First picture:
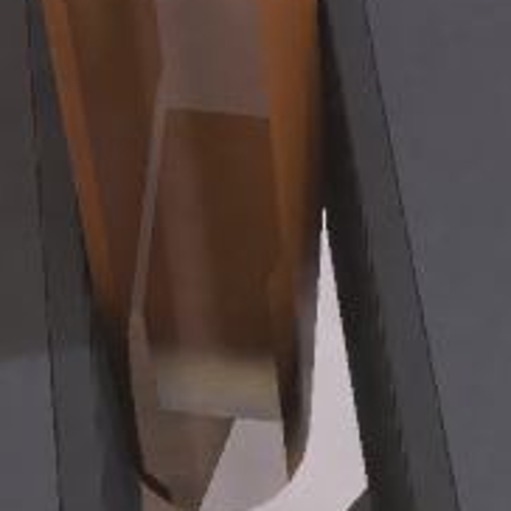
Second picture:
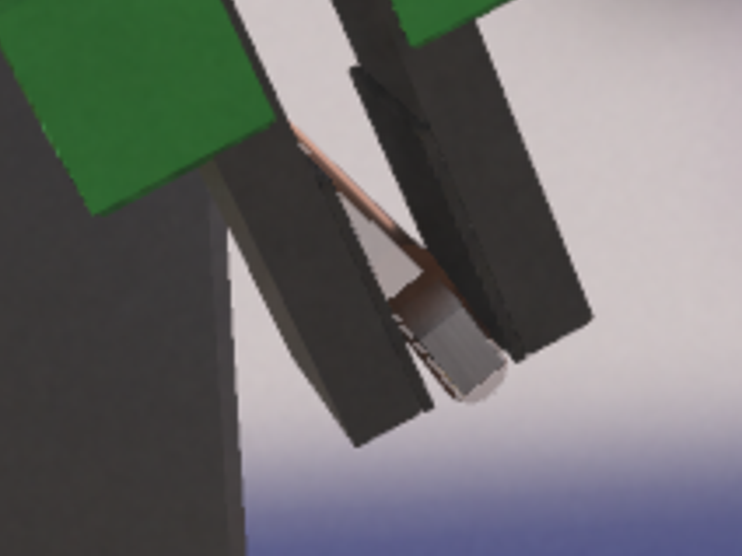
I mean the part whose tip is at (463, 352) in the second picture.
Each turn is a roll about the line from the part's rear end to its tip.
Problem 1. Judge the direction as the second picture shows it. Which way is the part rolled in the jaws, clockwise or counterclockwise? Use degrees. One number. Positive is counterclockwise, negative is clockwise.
12.1
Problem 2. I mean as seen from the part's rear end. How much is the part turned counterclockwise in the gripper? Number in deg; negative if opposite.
-12.1
